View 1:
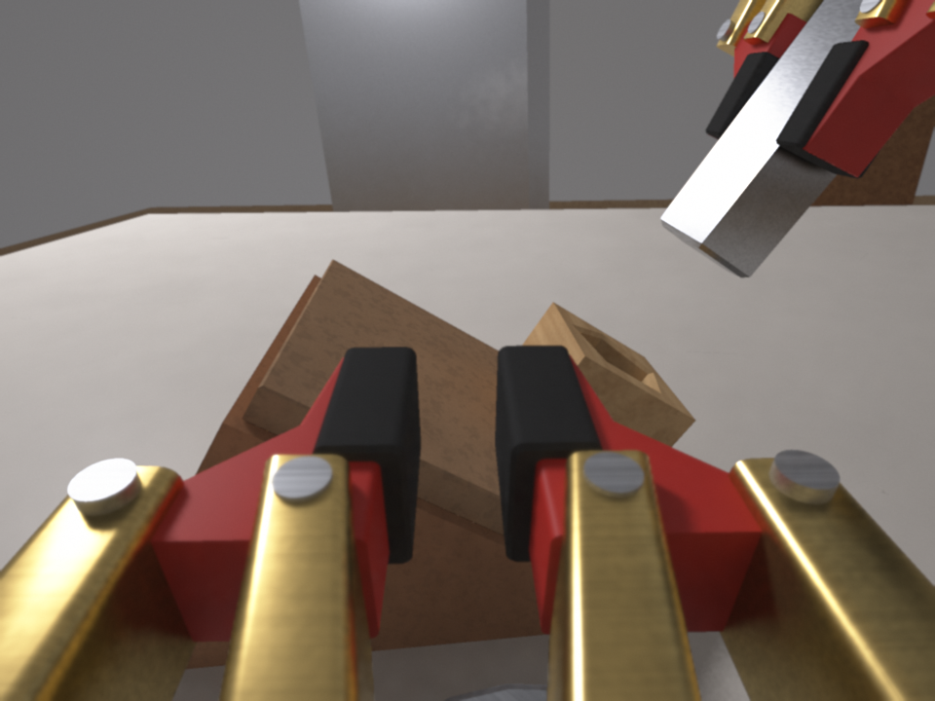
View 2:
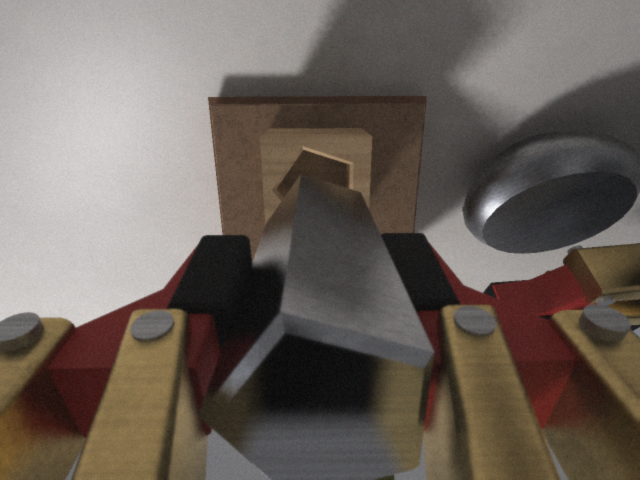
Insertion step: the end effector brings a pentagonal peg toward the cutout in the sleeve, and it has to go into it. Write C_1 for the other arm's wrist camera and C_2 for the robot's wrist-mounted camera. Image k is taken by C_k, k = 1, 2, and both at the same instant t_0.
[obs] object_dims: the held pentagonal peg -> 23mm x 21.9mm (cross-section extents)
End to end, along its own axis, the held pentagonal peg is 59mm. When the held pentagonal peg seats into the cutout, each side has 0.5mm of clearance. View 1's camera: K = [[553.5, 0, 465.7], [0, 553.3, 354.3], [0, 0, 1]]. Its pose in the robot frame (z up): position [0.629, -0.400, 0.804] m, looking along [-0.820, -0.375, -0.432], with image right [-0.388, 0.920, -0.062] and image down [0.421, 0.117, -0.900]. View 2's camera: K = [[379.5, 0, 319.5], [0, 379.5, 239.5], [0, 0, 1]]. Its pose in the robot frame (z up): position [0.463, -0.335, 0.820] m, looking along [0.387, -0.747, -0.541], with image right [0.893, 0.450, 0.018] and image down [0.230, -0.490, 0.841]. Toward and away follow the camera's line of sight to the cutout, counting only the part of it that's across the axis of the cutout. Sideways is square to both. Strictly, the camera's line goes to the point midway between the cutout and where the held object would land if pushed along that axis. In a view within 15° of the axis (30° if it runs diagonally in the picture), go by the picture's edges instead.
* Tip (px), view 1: (701, 252)
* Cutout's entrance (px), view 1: (619, 356)
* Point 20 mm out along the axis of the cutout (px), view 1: (672, 289)
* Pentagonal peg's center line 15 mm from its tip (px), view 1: (748, 194)
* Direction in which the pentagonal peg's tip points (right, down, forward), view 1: [-0.53, 0.78, 0.33]
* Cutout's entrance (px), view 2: (316, 189)
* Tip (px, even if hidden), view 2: (318, 220)
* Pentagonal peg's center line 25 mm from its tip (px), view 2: (319, 266)
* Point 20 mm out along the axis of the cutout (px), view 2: (317, 208)
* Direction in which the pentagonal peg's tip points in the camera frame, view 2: [-0.02, -0.37, 0.93]
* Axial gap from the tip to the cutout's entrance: 30.2 mm
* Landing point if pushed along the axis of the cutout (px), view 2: (316, 189)
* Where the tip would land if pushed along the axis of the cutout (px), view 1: (618, 356)
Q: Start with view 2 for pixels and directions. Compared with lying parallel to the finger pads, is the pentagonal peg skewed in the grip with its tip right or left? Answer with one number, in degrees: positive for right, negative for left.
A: 0
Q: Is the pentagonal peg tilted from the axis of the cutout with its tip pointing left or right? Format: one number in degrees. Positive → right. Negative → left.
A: 0
